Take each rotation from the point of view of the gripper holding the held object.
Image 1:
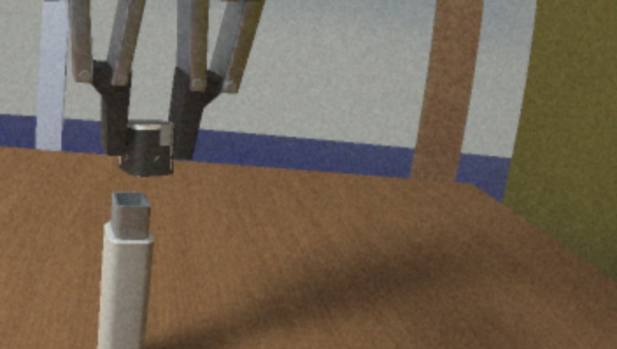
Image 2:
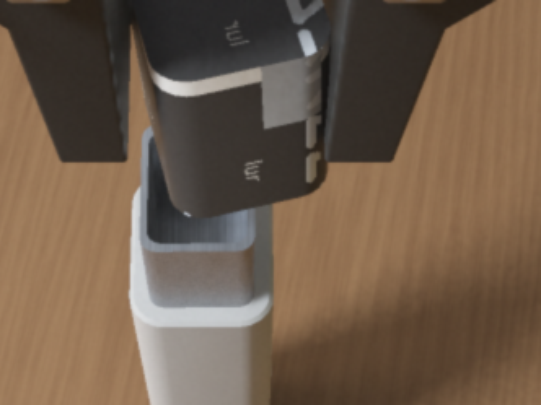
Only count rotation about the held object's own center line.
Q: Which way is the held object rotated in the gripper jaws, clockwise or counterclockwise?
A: Counterclockwise
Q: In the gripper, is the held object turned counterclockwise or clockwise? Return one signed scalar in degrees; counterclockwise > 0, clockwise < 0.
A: 13
